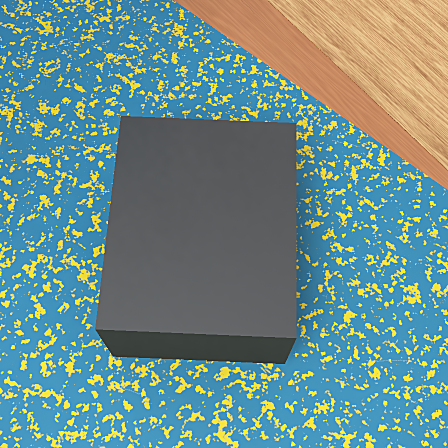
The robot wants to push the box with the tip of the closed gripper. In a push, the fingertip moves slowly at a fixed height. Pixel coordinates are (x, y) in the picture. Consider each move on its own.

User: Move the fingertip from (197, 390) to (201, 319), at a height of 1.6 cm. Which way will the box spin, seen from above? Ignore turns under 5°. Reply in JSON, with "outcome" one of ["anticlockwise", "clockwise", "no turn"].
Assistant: {"outcome": "no turn"}

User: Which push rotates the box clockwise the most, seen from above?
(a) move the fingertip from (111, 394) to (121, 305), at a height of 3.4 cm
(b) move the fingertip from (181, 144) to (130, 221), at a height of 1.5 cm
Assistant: (a)

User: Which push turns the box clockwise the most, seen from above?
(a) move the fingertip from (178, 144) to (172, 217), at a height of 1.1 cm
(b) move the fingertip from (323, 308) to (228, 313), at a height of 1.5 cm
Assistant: (b)
